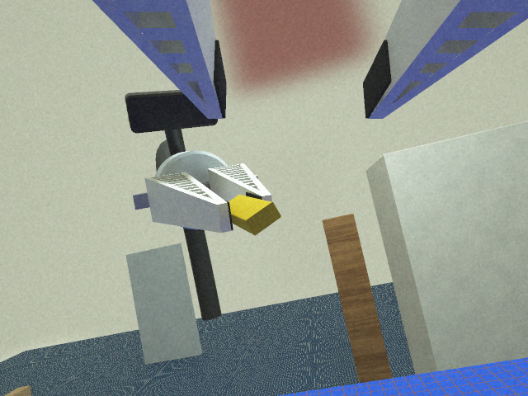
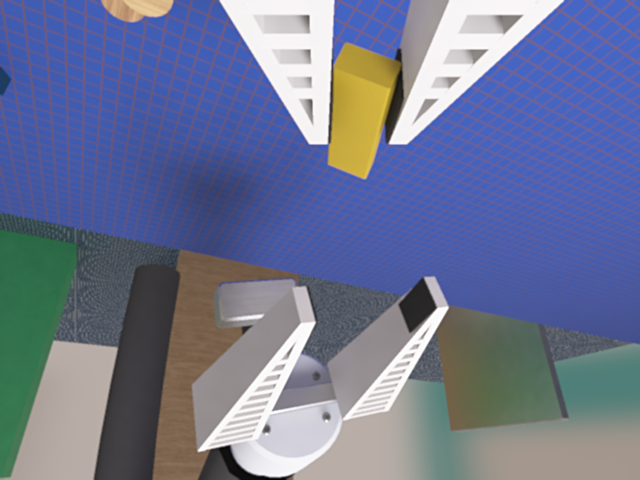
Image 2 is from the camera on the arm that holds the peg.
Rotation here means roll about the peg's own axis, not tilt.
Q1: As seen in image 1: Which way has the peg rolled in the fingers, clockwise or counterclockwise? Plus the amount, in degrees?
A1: counterclockwise, 24°
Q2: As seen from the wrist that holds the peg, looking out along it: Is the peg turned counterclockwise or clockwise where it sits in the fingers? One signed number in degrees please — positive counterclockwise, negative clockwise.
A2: -24
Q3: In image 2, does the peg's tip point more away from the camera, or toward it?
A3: away
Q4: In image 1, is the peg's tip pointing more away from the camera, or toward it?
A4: toward
